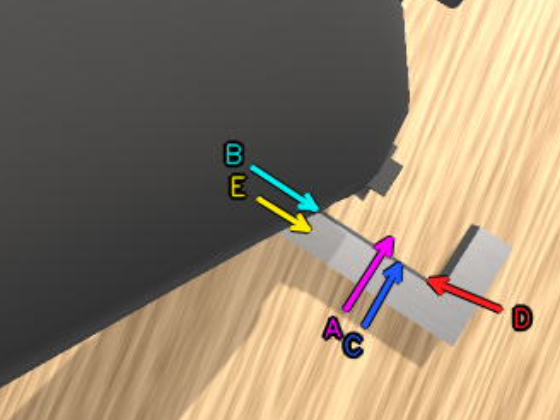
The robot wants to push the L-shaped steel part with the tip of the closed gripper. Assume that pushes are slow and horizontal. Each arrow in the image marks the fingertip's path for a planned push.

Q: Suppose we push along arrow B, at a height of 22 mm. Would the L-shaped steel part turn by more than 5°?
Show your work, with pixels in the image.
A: The push goes from (252, 167) to (314, 208).
In the image, it goes mostly right.
The center of mass is at (397, 266).
The push's line passes through the center of mass.
Pushing right, through the center of mass, slides it with almost no turn.
Answer: No.
